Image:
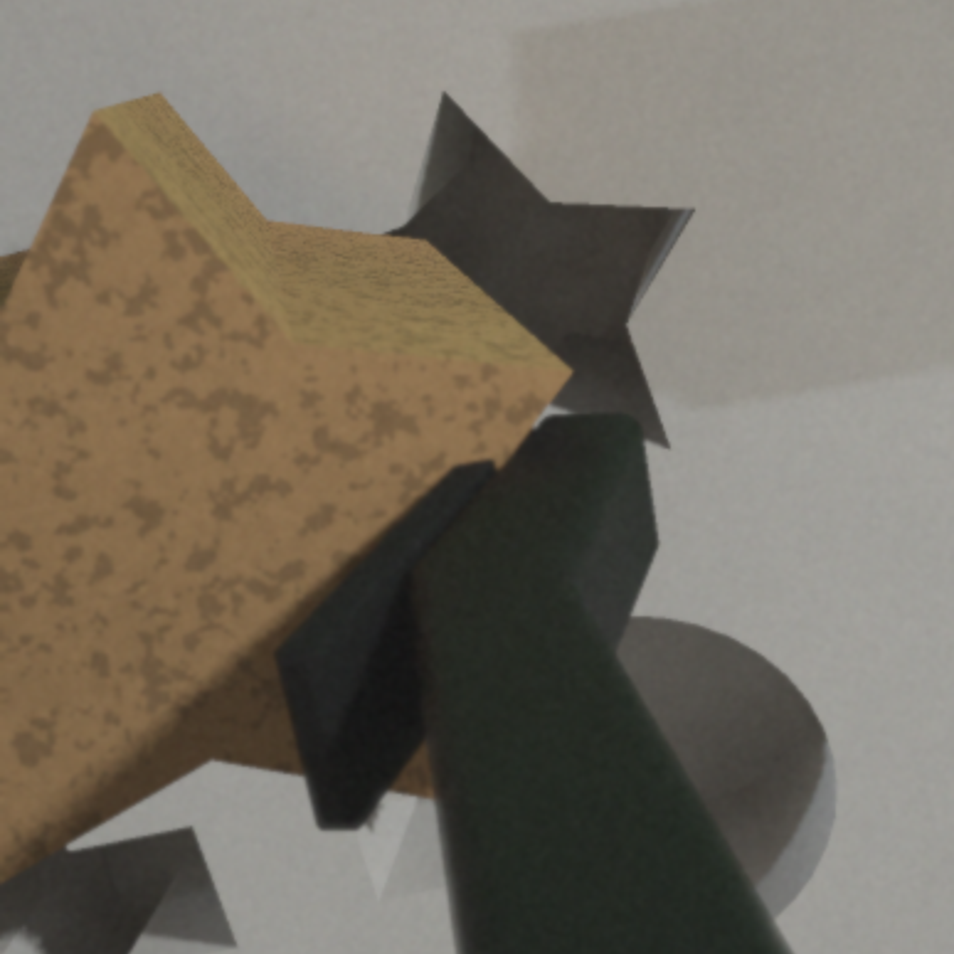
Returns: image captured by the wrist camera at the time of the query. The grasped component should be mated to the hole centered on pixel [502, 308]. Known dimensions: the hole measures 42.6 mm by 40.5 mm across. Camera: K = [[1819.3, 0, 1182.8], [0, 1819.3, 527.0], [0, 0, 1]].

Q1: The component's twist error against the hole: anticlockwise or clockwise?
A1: The twist error is clockwise.
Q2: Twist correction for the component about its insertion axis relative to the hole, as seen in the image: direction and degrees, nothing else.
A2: counterclockwise 7°
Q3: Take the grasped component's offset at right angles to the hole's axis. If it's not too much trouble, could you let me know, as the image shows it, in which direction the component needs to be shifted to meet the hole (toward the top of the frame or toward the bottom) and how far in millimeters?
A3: Toward the bottom of the frame, 2.7 mm
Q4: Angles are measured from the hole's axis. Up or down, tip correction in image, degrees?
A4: Up 5°
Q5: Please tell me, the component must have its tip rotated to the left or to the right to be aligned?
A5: To the right.
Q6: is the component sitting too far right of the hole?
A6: no
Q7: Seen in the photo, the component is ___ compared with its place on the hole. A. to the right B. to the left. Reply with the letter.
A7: B
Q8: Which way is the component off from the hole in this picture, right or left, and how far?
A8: Left, 24.3 mm
